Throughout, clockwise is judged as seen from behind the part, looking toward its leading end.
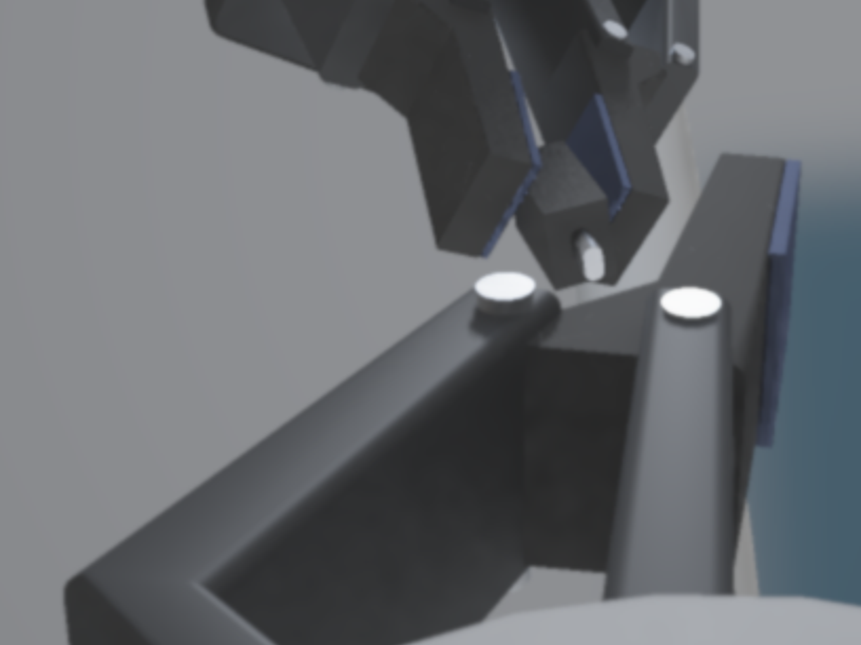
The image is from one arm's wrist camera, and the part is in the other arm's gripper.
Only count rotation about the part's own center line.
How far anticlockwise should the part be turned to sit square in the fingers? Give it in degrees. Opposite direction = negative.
30

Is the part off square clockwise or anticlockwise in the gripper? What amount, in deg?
30 deg clockwise
